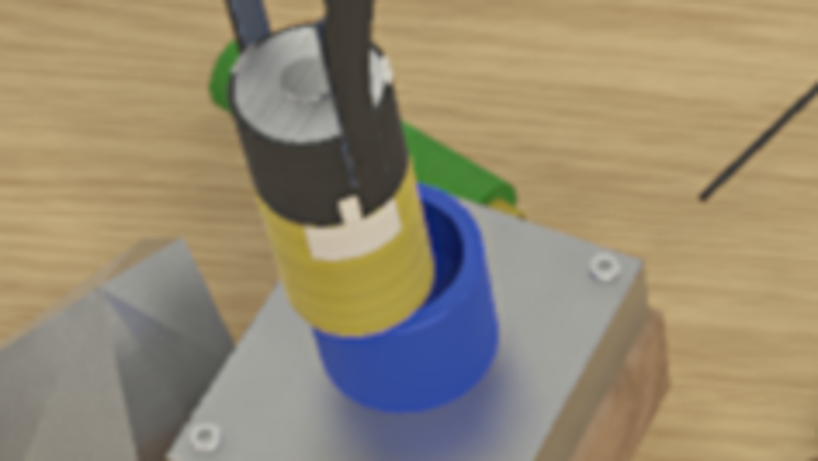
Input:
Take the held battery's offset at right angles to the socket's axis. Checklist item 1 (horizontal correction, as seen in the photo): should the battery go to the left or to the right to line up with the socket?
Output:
Right

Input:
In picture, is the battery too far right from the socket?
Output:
No

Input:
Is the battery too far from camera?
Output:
No

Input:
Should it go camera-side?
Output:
No.
